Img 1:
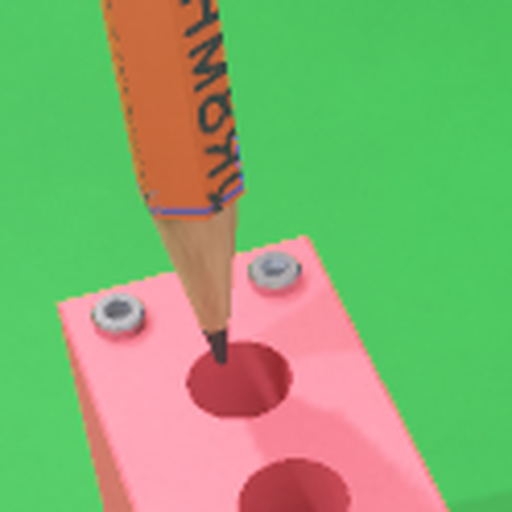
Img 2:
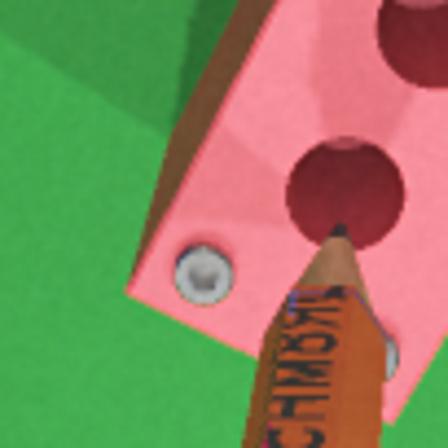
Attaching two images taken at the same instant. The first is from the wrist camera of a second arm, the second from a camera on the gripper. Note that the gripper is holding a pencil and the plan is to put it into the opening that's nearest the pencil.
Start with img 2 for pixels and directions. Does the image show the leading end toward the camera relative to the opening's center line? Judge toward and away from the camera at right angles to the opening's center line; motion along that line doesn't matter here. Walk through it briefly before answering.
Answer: Img 2: leading end at [340, 227], opening at [345, 195]
Img 1: leading end at [221, 361], opening at [239, 379]
Let g be the gap along the axis, d the offset away from img 2's camera, and s the offset to the right in img 2
s ≈ -0.5 mm
In img 2 it looks 2.9 mm out along the axis: 0.29 g + 0.96 d = 2.9
In img 1 it looks 2.0 mm out along the axis: 0.68 g + 0.55 d - 0.49 s = 2.0
Solving: g = 0.2 mm, d = 3.0 mm
=> No
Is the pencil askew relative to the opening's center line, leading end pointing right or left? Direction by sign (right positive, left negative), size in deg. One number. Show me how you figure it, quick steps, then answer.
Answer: Leading end at [340, 227]
30 mm back along its center line: [317, 394]
If it were straight, that would be at [340, 349]
The difference has a component of 23.8 px left
At about 12.98 px/mm, that's 23.8 / 12.98 = 1.8 mm
Its back end leans asin(1.8 / 30) = 3° that way, so its leading end points right
=> +3
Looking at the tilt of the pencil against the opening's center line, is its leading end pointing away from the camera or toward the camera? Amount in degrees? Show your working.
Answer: Leading end at [340, 227]
30 mm back along its center line: [317, 394]
If it were straight, that would be at [340, 349]
The difference has a component of 47.0 px away from the camera
At about 12.05 px/mm, that's 47.0 / 12.05 = 3.9 mm
Its back end leans asin(3.9 / 30) = 7° that way, so its leading end points toward the camera
=> Toward, 7 degrees
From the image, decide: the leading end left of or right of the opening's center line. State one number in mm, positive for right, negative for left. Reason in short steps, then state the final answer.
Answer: Leading end at [340, 227], opening at [345, 195]
Gap along the axis ≈ 0.2 mm
Pushed straight in, it lands at [340, 227]
Its miss has a component of 5.4 px left
Scale that way ≈ 11.12 px/mm
Offset = 5.4 / 11.12 = 0.5 mm
=> -0.5
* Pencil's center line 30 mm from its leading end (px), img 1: [175, 98]
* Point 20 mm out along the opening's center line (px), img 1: [222, 230]
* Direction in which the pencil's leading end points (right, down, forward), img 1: [0.09, 0.69, 0.72]
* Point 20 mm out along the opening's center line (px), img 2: [346, 268]
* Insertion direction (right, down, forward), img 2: [0.03, -0.42, 0.91]
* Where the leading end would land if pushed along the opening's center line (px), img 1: [221, 363]
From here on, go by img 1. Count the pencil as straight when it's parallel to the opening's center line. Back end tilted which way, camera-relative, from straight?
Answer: Away from the camera.
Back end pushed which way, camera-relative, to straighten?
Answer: Toward the camera.
